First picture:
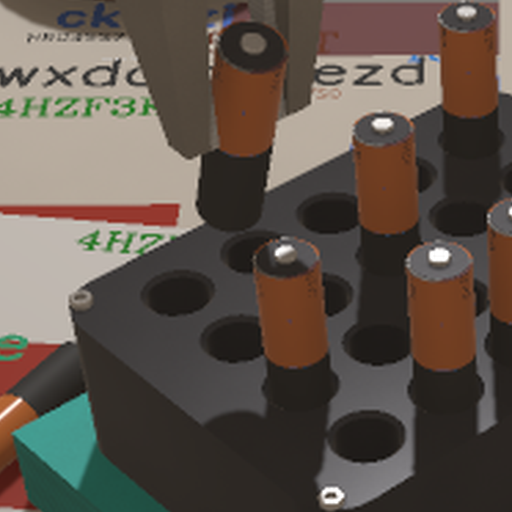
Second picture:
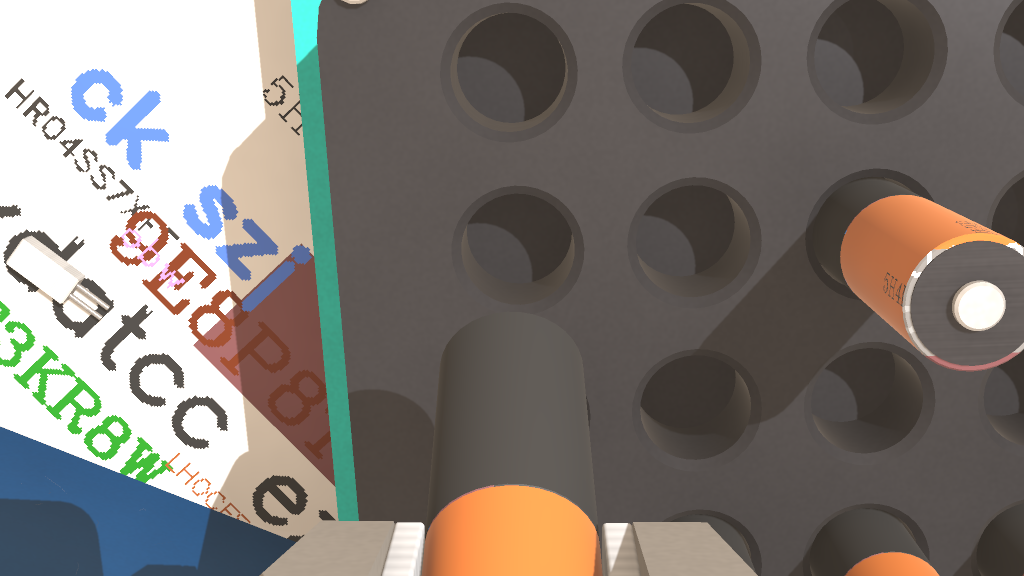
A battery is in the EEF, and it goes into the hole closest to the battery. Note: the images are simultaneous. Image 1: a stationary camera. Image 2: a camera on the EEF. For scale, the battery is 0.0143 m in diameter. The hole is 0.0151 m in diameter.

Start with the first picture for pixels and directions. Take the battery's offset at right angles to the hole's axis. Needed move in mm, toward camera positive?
-3.4 mm
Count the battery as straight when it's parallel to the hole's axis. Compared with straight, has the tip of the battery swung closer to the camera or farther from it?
farther
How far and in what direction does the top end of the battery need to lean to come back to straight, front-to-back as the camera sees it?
16° away from the camera
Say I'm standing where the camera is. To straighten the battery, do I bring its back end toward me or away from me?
Away
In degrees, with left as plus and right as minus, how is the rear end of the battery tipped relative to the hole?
-10°
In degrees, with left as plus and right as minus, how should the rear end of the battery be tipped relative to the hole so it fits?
+10°
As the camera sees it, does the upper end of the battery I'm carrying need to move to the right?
No
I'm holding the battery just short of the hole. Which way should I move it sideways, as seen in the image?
Left.
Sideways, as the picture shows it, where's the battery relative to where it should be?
Too far right
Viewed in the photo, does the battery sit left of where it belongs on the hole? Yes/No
No
